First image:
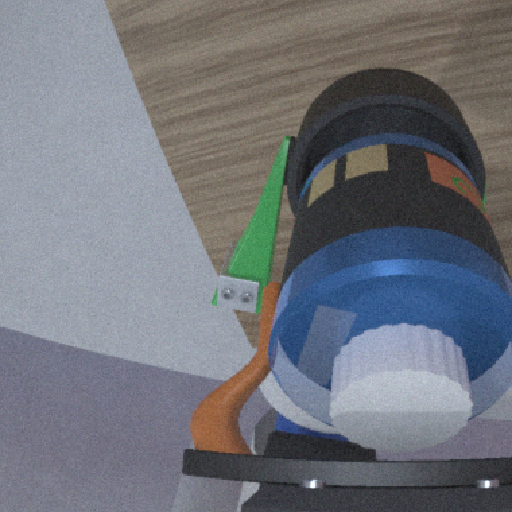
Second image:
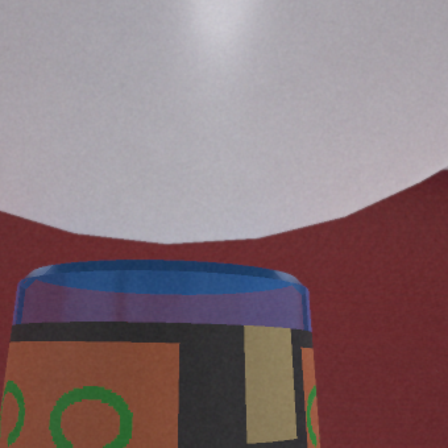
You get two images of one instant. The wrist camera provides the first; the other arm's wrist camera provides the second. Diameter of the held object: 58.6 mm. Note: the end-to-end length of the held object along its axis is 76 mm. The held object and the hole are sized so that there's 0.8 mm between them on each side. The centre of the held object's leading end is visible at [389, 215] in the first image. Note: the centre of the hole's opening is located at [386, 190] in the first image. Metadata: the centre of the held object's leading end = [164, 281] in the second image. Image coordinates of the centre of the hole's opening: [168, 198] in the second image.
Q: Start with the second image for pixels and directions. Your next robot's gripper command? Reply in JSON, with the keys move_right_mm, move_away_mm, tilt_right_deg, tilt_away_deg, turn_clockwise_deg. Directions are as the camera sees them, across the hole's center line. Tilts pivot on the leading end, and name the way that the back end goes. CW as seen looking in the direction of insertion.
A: {"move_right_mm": 0.3, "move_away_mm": -0.3, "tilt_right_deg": 0, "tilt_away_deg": 0, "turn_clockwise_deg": 0}

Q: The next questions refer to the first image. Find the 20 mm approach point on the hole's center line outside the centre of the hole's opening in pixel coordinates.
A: [388, 220]

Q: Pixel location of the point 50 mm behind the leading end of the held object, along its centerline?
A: [397, 325]

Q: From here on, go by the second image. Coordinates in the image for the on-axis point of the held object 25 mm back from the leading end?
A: [160, 417]

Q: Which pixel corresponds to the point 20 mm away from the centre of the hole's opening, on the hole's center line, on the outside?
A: [165, 293]

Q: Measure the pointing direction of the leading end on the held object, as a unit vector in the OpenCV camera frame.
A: [0.02, -0.91, 0.40]

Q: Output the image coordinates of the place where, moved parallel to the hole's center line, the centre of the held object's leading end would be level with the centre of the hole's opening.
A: [166, 199]

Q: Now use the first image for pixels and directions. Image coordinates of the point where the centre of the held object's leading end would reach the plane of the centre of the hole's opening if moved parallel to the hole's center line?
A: [387, 189]
